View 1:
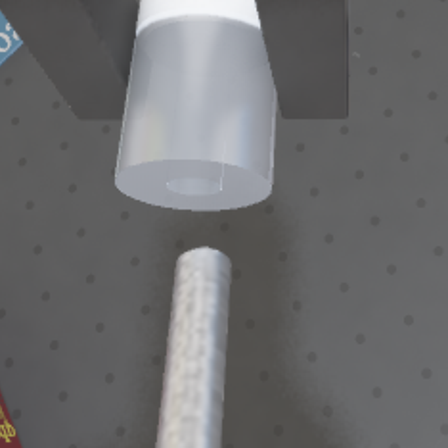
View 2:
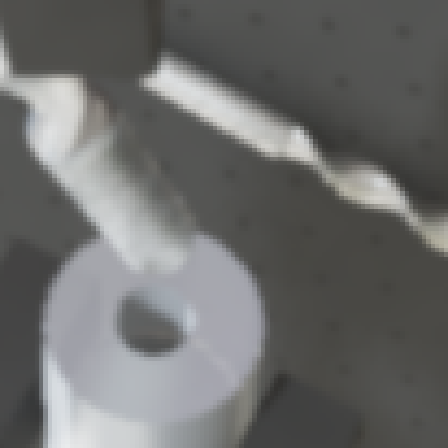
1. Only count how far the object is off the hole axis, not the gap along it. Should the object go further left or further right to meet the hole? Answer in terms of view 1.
left
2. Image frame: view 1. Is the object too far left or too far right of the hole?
right
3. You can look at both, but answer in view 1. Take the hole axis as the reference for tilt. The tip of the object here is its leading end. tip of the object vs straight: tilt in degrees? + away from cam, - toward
+20°
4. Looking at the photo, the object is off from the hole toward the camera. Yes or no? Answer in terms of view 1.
No
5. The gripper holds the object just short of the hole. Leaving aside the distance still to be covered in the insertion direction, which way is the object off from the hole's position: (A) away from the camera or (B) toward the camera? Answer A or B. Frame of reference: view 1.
A
